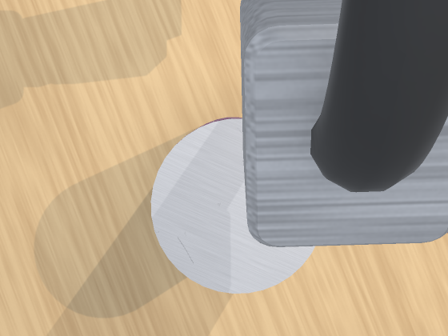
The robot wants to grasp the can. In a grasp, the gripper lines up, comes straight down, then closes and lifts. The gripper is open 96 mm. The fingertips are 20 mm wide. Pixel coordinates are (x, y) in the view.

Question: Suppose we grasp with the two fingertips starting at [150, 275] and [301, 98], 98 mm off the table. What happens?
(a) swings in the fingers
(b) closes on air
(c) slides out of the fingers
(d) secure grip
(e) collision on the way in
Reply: d
